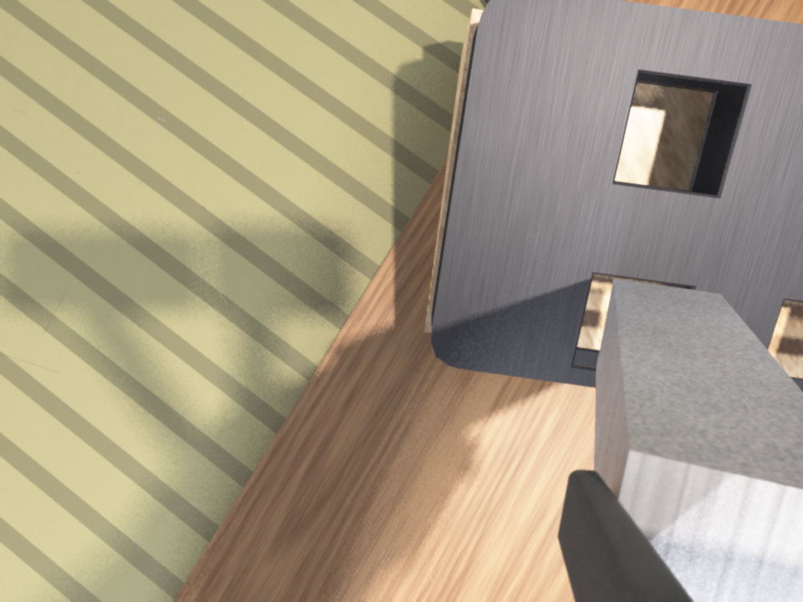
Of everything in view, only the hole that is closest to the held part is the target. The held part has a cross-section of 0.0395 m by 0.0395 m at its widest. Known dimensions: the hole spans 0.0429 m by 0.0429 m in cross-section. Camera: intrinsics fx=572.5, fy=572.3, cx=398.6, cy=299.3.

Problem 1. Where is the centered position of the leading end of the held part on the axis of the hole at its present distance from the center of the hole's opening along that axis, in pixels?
[648, 342]
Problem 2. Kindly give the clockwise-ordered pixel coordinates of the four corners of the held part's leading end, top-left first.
[613, 278], [720, 294], [697, 387], [596, 367]
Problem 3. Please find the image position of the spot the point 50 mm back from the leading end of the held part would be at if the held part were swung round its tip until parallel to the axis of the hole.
[714, 381]
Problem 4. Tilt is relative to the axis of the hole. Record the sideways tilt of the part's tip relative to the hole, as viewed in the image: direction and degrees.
Right, 16°
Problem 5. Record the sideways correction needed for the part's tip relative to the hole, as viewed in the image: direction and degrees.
Left, 16°
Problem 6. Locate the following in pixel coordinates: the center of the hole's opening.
[631, 327]
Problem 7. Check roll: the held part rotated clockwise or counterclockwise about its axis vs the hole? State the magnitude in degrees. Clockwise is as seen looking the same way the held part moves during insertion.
counterclockwise, 2°
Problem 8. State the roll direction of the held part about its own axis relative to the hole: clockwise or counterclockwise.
counterclockwise
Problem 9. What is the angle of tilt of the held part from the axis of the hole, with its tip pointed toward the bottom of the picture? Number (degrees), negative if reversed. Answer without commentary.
1
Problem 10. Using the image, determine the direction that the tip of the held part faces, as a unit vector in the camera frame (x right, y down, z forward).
[0.32, -0.24, 0.92]
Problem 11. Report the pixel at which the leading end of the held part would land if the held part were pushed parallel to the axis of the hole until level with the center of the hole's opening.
[638, 318]
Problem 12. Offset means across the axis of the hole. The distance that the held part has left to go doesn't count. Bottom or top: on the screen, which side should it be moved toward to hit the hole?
bottom
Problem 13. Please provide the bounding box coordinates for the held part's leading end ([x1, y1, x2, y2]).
[596, 278, 720, 387]
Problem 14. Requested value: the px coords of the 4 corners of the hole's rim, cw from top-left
[594, 274], [693, 288], [668, 379], [573, 366]
